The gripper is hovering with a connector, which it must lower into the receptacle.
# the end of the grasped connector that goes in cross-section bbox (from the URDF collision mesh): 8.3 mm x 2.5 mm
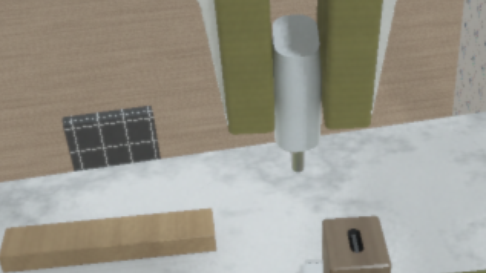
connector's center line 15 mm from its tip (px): (296, 96)
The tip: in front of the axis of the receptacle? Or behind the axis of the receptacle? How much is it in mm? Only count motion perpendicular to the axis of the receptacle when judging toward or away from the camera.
behind, 1.7 mm
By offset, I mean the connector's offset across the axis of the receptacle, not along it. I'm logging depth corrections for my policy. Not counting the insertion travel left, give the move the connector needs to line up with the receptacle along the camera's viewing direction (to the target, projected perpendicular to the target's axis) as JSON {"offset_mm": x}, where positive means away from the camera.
{"offset_mm": -1.7}
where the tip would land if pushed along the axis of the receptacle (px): (300, 236)
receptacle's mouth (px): (355, 240)
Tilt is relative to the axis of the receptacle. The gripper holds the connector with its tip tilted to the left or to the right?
The tip is tilted to the left.
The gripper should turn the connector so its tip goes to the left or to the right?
So the tip goes to the right.
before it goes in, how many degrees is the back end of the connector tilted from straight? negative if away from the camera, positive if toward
+17.9°
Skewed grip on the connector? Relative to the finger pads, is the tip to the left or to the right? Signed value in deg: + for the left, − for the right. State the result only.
0.0
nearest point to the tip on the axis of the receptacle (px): (356, 160)
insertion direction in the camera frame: [0.02, 0.76, 0.66]
